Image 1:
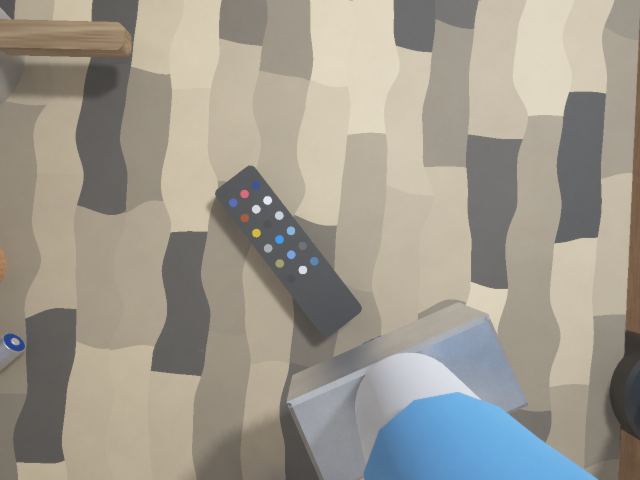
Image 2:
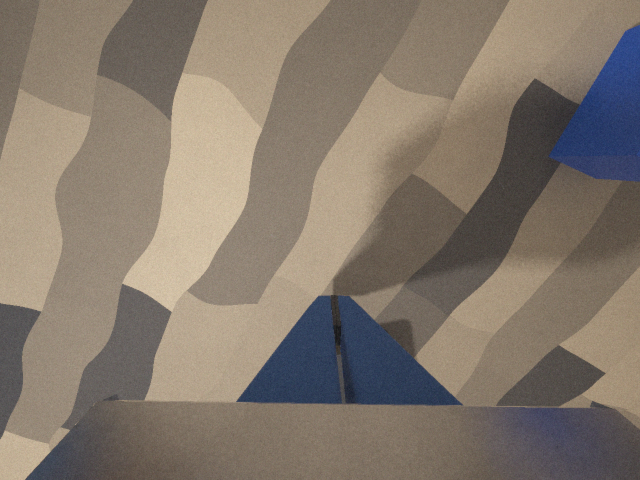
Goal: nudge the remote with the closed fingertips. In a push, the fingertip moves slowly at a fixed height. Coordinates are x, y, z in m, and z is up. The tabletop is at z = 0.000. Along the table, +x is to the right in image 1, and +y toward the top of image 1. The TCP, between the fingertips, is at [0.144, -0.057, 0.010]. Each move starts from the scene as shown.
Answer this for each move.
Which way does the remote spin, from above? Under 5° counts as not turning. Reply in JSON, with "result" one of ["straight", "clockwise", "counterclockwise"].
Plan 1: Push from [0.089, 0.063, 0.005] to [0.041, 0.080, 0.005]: {"result": "counterclockwise"}
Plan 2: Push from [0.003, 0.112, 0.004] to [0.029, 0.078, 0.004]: {"result": "straight"}
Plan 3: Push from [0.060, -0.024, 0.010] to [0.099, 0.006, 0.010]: {"result": "counterclockwise"}
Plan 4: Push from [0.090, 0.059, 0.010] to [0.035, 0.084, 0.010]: {"result": "counterclockwise"}
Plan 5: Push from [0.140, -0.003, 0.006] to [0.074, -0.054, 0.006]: {"result": "clockwise"}
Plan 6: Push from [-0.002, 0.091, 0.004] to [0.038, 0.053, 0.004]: {"result": "straight"}
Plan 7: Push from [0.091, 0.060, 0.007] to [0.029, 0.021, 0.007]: {"result": "counterclockwise"}
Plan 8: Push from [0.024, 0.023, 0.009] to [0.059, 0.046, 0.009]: {"result": "clockwise"}
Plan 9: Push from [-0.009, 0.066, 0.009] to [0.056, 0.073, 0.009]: {"result": "clockwise"}
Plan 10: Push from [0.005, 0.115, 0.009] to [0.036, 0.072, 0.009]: {"result": "straight"}
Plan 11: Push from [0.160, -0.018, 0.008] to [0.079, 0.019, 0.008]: {"result": "clockwise"}
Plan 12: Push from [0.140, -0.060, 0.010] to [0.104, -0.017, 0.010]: {"result": "straight"}
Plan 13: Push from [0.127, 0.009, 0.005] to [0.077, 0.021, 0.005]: {"result": "clockwise"}
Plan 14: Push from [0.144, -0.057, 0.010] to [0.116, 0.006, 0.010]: {"result": "counterclockwise"}
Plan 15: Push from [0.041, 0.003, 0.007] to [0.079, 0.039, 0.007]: {"result": "clockwise"}
